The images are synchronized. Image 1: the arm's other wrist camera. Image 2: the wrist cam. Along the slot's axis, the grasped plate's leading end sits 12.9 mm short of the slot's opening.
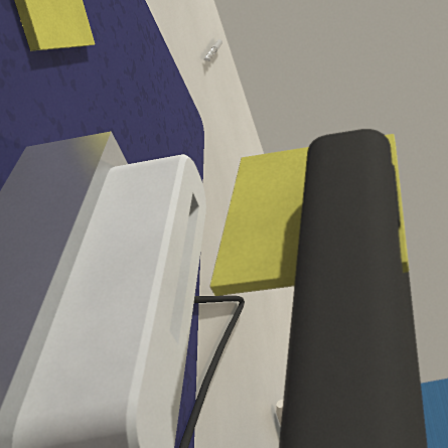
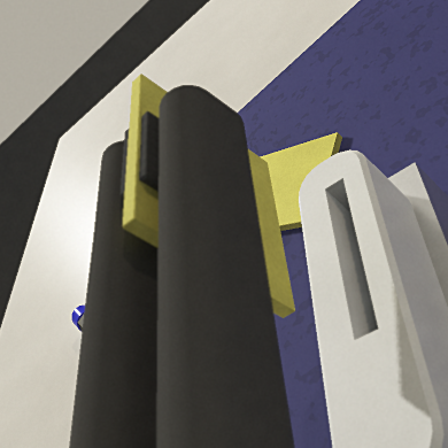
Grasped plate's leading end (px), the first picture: (229,218)
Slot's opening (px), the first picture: (186,259)
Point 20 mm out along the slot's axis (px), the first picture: (268,244)
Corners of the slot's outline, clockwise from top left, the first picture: (192,191), (199,206), (178,345), (169,330)
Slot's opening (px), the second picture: (348,249)
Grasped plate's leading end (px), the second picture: (275,232)
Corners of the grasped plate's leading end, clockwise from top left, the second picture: (258,170), (268,162), (296,311), (283,318)
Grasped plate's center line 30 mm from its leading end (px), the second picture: (171,165)
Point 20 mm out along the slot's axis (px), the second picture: (288,196)
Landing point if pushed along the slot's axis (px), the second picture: (312,263)
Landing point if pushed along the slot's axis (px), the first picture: (174,228)
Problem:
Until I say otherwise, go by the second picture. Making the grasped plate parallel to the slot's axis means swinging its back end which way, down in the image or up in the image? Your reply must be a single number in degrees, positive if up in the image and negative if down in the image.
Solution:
6
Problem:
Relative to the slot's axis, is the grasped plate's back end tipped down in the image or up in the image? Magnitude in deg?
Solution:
Down, 6°
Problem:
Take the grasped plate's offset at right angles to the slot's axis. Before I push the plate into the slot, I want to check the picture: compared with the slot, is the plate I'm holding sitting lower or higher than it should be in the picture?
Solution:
lower
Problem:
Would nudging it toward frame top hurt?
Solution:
No
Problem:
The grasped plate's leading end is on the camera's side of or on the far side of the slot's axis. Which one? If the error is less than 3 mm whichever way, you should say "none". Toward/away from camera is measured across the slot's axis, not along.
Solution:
Far side
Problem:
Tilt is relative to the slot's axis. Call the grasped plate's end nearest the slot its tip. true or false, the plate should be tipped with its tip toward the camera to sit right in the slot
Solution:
true
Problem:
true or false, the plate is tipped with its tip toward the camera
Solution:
false
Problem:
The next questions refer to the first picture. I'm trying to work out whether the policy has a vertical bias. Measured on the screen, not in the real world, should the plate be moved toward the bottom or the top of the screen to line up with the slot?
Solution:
Bottom
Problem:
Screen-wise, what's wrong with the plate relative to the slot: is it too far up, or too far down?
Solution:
It's too far up on the screen.
